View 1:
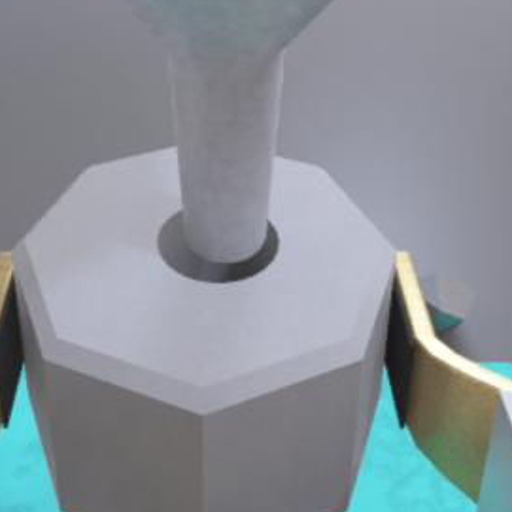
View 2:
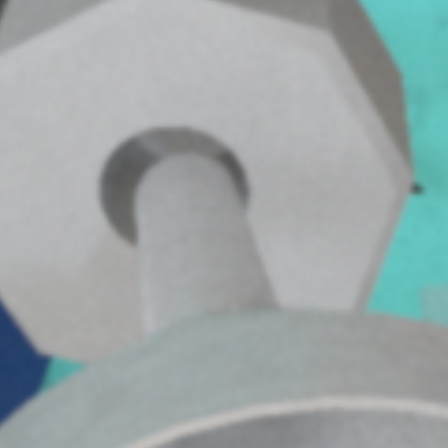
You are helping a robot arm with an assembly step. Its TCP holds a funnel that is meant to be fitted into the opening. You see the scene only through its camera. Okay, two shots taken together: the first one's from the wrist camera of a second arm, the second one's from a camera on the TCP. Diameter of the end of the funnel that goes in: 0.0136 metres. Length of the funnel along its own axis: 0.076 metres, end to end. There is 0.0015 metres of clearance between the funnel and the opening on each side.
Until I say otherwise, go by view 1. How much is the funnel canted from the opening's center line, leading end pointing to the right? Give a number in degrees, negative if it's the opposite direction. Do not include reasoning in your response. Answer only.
0
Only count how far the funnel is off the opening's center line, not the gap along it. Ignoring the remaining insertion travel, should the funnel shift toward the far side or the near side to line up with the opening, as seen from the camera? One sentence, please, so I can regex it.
It should shift toward the far side.
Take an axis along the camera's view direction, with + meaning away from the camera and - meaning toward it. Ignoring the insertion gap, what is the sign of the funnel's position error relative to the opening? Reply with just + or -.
-
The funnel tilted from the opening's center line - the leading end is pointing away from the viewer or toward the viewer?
away
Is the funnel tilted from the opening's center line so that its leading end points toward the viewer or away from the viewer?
away
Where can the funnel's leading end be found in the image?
x=225, y=230
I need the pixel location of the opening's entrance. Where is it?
x=218, y=240
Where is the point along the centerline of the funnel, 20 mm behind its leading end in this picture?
x=225, y=116
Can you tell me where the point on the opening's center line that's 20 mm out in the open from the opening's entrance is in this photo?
x=218, y=114
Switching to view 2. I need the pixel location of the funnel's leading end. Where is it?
x=185, y=197
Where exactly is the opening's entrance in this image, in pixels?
x=174, y=192
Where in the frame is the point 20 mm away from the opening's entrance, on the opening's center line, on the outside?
x=160, y=292
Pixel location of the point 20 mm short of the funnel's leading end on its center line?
x=206, y=297
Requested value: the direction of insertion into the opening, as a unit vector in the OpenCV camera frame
[0.00, -0.41, 0.91]
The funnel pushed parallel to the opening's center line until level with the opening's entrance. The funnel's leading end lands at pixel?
x=187, y=184
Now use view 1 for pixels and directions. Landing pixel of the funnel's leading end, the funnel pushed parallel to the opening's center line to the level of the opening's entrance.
x=225, y=248
